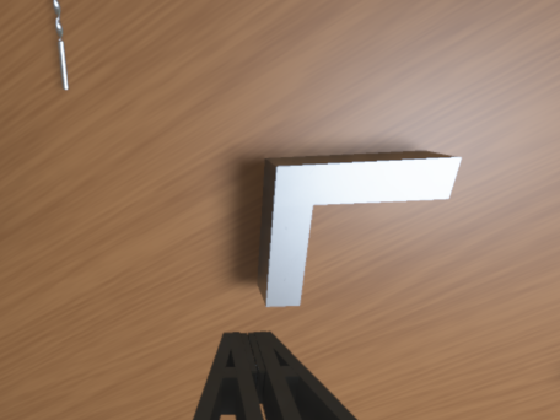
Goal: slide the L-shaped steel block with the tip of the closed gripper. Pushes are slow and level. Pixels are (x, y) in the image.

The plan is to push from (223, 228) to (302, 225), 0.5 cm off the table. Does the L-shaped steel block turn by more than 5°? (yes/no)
yes
